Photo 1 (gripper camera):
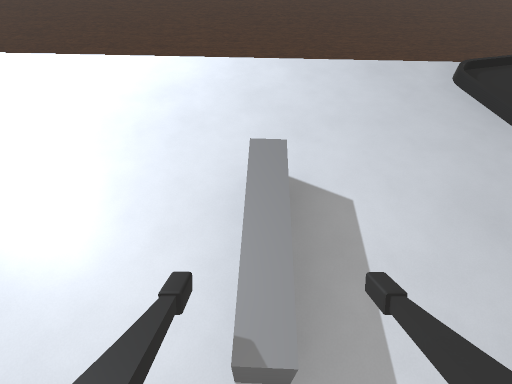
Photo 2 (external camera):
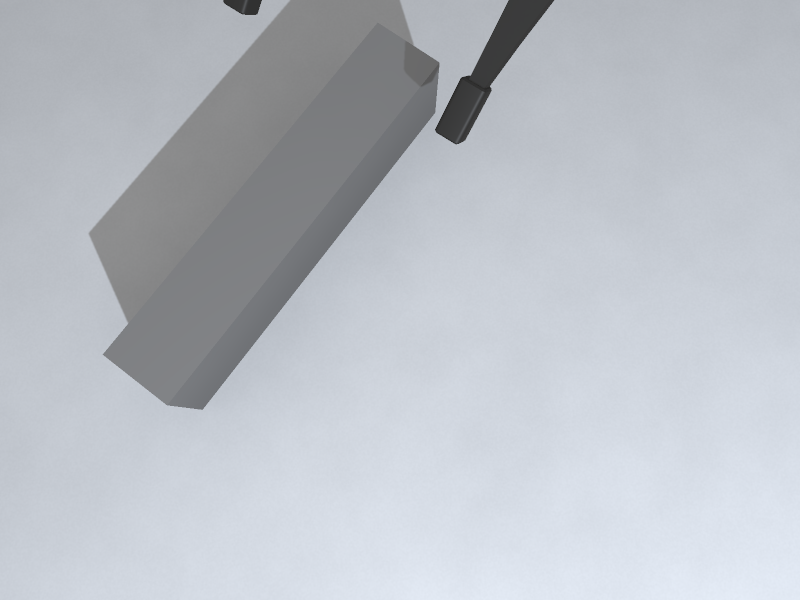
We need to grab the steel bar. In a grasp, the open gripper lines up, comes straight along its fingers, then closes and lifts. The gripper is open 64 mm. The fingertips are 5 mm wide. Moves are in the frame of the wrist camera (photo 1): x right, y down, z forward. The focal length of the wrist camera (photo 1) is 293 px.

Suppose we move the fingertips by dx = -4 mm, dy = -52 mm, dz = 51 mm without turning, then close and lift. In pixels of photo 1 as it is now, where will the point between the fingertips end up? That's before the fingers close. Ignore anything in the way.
[265, 157]

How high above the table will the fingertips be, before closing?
41 mm

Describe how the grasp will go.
The fingers miss it, and close on air.

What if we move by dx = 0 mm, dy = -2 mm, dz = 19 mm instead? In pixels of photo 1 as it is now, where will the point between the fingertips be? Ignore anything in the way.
[275, 264]

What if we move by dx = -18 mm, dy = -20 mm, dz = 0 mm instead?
[229, 227]

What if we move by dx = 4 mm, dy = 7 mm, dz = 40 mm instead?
[280, 271]

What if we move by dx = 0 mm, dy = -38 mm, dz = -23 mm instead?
[285, 177]

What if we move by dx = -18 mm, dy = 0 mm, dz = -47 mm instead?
[212, 350]

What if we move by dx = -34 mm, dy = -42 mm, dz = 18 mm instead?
[196, 172]
